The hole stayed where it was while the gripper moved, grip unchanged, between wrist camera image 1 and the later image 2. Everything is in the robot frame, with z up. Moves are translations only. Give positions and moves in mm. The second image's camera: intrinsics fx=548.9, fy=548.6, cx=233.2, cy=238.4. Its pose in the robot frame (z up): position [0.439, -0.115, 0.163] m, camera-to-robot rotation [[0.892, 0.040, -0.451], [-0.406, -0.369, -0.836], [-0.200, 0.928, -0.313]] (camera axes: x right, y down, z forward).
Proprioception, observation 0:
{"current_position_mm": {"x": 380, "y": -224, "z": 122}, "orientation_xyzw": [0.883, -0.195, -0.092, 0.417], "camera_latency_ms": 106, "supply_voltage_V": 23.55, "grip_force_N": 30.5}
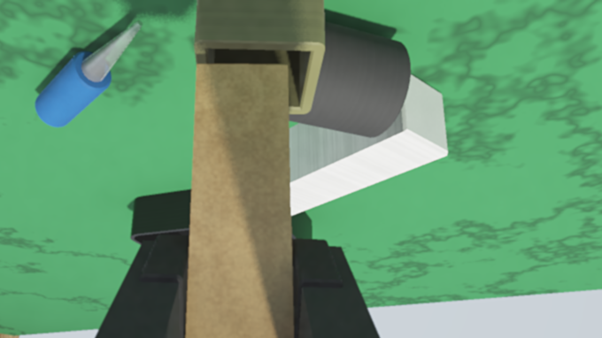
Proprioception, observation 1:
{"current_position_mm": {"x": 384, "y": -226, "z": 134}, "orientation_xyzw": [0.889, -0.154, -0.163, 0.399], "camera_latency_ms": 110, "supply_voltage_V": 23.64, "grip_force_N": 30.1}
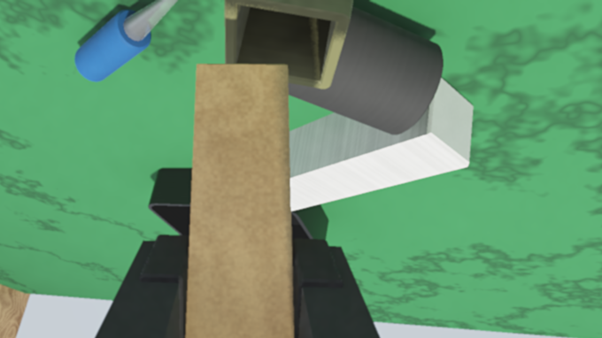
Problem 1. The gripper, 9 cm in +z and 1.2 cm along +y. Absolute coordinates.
{"x": 384, "y": -214, "z": 224}
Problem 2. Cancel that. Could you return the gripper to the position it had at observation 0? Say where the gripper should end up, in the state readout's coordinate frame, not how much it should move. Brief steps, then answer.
Now at {"x": 384, "y": -226, "z": 134}
Move by {"x": -4, "y": 2, "z": -12}
x: 384 - 4 = 380
y: -226 + 2 = -224
z: 134 - 12 = 122
=> {"x": 380, "y": -224, "z": 122}
